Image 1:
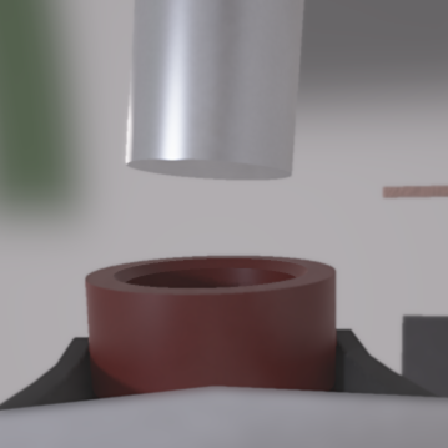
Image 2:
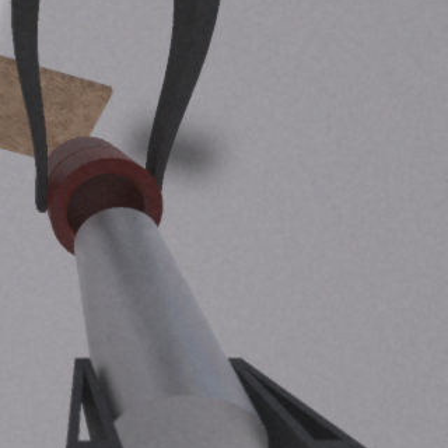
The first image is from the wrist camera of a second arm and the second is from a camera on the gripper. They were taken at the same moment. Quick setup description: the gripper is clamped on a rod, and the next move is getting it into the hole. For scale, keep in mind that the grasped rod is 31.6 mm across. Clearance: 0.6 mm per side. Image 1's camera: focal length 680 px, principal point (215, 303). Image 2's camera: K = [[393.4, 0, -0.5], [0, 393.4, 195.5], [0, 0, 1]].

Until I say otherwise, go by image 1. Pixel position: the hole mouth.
(210, 271)

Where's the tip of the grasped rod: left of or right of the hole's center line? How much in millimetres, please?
right, 0.3 mm

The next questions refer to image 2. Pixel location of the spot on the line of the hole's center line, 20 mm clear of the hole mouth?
(120, 232)

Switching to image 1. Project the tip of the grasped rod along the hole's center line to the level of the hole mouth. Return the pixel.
(212, 266)

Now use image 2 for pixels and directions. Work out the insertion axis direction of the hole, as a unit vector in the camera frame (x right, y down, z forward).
[0.00, -0.32, 0.95]

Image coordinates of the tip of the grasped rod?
(116, 244)

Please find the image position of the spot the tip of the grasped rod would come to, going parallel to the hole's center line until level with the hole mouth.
(104, 225)

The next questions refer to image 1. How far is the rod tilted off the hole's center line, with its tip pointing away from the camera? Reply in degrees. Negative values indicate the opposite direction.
-7

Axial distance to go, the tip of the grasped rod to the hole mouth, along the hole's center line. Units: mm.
18.5 mm

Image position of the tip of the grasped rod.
(209, 170)

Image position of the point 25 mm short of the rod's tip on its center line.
(217, 36)

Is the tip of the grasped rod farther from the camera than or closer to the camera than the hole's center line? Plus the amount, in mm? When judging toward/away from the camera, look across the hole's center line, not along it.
farther, 5.7 mm

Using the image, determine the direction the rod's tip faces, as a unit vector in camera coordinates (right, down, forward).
[-0.06, 0.99, 0.08]

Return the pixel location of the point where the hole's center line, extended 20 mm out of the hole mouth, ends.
(207, 162)

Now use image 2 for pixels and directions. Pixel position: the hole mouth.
(106, 212)

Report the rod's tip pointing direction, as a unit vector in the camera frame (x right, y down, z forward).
[0.09, -0.43, 0.90]

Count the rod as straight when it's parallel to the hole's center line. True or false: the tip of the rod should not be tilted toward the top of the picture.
True

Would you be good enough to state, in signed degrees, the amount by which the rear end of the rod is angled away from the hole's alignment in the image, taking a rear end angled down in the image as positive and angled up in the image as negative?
+7°
